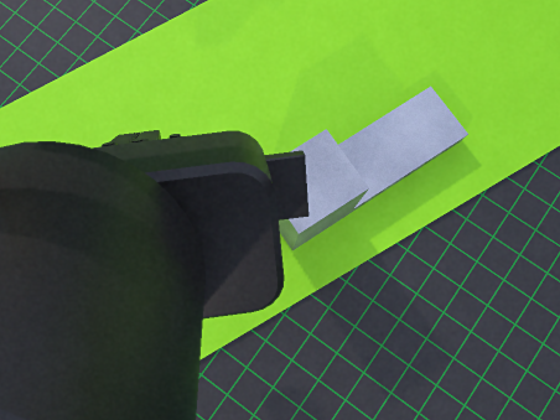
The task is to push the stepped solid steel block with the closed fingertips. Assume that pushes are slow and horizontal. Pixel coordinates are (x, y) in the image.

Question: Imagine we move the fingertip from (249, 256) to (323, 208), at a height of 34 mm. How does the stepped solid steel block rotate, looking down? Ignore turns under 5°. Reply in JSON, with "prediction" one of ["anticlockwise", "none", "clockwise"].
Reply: {"prediction": "anticlockwise"}
